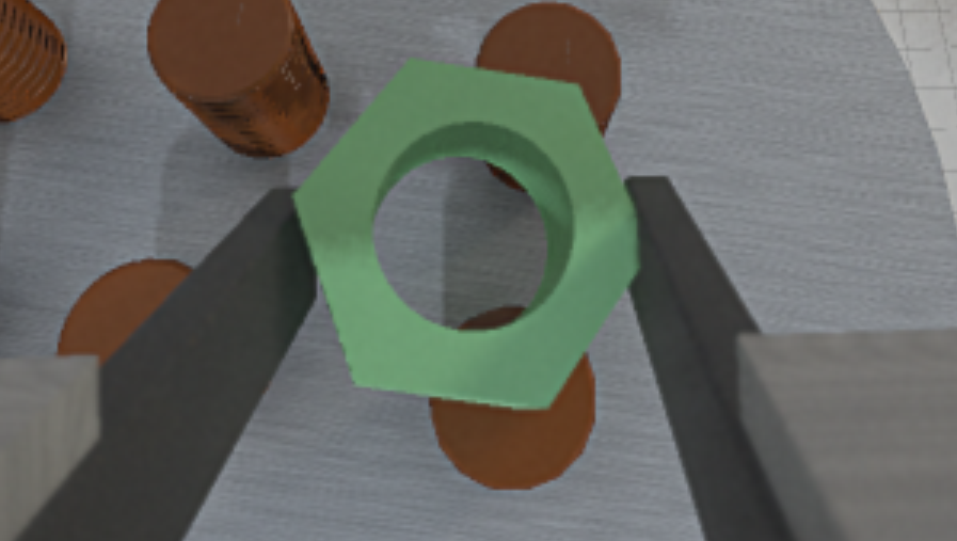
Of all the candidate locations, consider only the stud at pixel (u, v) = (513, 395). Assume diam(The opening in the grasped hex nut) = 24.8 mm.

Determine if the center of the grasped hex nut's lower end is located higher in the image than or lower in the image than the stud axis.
Higher

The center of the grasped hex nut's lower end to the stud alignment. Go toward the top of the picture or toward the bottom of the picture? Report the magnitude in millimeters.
Down, 18.8 mm

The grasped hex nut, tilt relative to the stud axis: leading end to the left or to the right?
Left

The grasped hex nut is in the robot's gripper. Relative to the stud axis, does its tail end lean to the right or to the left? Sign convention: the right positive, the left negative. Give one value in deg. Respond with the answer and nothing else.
+7

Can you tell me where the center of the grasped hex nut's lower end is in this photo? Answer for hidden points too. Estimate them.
(459, 245)

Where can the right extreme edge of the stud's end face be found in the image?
(591, 395)

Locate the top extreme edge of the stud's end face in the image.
(512, 311)

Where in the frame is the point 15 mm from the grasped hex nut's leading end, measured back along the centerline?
(470, 229)

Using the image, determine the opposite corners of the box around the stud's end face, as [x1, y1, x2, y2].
[434, 311, 591, 485]

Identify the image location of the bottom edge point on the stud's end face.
(513, 485)

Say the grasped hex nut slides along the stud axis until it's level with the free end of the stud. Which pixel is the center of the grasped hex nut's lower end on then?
(460, 252)

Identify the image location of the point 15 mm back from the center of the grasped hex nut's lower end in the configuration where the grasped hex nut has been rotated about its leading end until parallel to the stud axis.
(456, 230)

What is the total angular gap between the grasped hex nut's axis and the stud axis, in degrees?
7 deg
